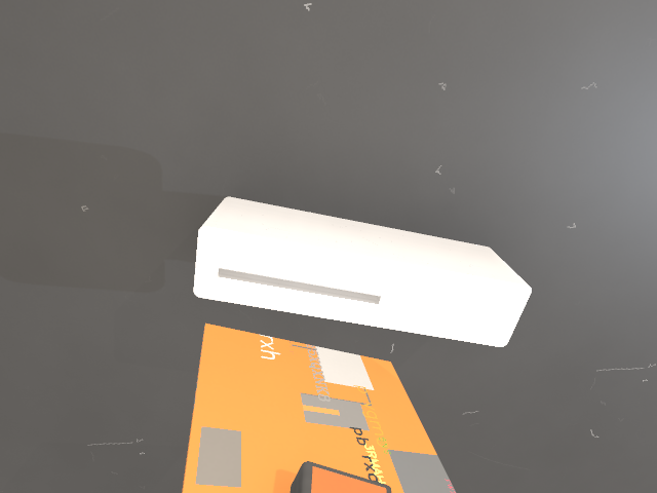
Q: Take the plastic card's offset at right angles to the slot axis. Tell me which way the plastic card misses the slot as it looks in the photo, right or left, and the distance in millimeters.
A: Right, 3 millimeters
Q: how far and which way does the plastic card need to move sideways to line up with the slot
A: 3 mm left
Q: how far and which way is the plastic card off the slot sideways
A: 3 mm right
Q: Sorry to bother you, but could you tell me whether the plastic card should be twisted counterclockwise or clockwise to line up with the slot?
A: Counterclockwise
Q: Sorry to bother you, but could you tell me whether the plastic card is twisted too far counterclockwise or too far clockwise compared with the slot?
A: Clockwise
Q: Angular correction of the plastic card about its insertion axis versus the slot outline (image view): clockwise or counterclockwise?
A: counterclockwise
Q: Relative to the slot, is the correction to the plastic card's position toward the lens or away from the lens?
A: Toward the lens
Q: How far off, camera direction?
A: 1 mm too far from the camera.
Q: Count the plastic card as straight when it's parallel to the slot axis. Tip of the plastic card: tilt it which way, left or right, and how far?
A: 10.2° to the right
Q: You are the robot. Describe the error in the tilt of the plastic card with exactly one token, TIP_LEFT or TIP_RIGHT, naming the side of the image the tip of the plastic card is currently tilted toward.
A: TIP_LEFT
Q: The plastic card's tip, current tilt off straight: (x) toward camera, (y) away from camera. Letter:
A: x
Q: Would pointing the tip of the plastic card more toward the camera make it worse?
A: Yes
